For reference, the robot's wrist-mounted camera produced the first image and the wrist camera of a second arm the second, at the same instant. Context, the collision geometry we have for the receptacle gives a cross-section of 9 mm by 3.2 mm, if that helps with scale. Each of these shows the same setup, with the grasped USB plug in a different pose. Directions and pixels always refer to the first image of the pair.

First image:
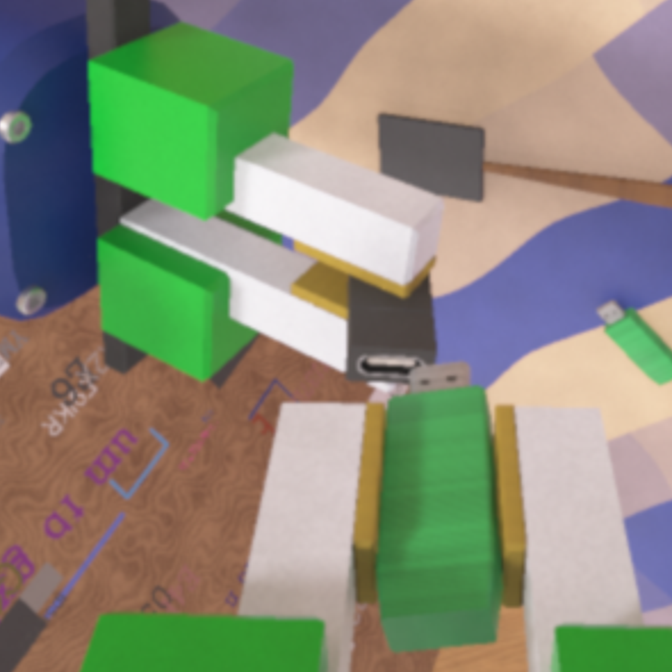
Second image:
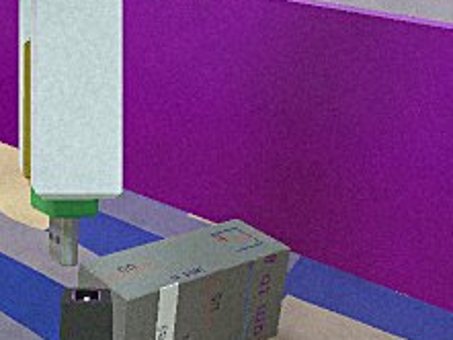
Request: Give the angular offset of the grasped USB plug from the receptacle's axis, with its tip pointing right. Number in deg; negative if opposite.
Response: 4
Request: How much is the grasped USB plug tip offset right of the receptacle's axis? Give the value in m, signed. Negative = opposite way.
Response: 0.0068
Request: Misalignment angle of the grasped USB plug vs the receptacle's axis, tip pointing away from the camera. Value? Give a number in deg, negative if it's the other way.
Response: 1
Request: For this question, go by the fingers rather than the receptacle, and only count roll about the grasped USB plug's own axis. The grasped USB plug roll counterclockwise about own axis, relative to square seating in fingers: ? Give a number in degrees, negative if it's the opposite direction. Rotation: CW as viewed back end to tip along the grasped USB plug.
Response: 11

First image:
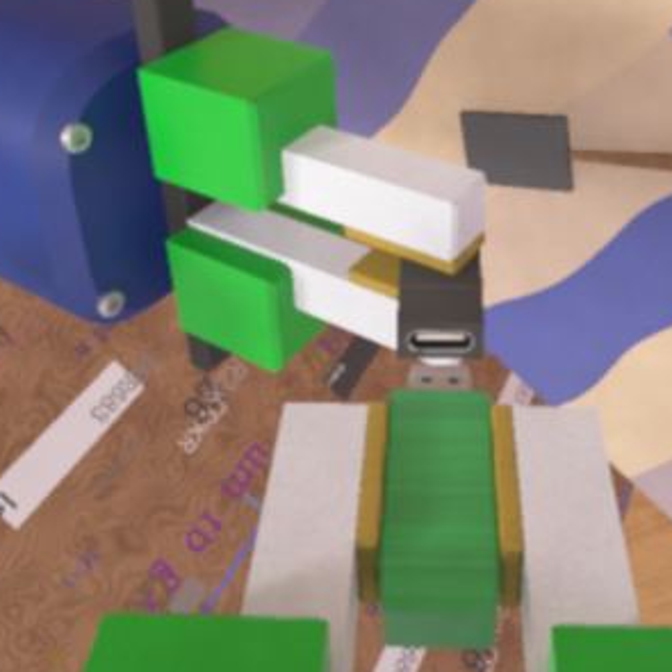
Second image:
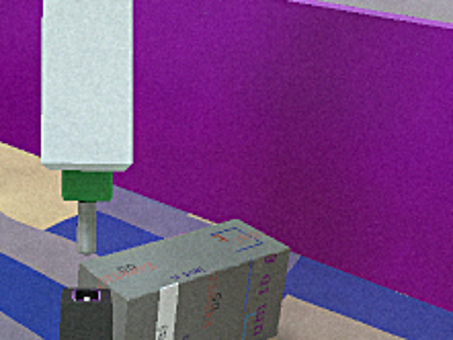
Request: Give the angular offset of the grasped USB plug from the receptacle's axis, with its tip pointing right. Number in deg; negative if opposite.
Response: 0
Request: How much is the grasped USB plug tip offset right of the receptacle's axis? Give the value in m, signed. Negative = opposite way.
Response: 0.0000
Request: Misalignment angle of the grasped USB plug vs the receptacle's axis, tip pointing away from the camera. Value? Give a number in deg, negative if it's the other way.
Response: 0
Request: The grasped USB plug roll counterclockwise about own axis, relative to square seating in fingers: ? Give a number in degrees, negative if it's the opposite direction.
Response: 0

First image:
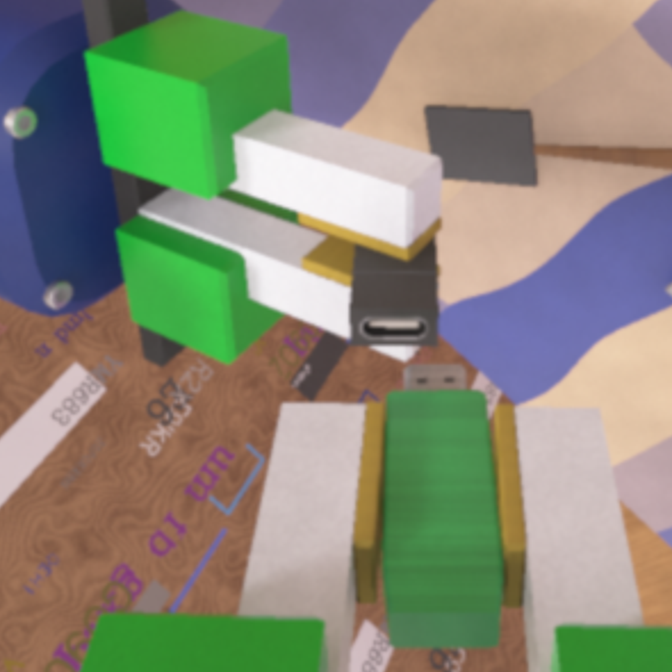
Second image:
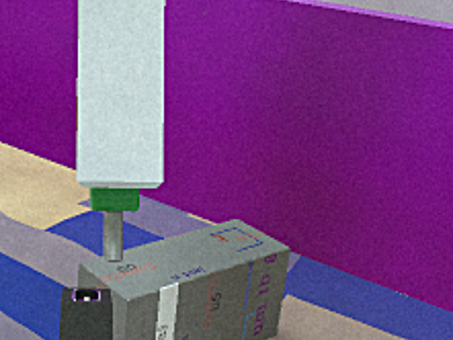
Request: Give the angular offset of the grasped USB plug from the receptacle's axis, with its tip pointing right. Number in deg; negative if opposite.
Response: 0
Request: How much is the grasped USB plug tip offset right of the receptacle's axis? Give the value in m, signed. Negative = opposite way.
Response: 0.0056
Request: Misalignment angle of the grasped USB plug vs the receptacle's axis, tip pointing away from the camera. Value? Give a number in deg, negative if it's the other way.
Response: 0
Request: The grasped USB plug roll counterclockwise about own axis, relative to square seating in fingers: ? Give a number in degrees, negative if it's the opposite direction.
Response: 0
